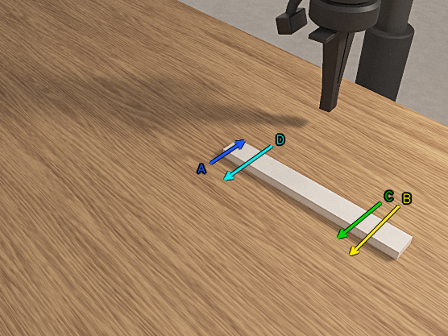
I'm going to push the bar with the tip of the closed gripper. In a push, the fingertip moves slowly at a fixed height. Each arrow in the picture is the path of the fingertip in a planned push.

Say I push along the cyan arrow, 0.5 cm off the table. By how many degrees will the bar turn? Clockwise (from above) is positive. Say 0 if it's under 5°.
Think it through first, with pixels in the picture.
The push goes from (271, 146) to (225, 178).
In the picture, it goes mostly left.
The center of mass is at (308, 192).
The push's line passes above the center of mass.
Pushing left, above the center of mass, turns it counterclockwise.
Answer: -27
